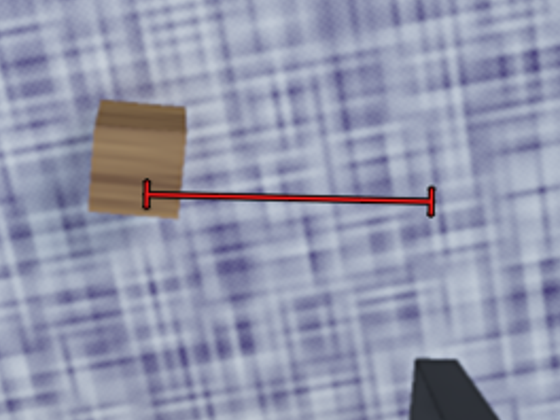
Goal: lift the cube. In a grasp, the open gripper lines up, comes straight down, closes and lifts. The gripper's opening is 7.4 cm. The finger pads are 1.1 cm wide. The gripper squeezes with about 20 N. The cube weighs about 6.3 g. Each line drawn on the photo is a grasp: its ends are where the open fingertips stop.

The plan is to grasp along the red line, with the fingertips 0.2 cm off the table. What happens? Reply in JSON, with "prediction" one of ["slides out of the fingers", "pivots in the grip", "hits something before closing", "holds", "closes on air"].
{"prediction": "hits something before closing"}
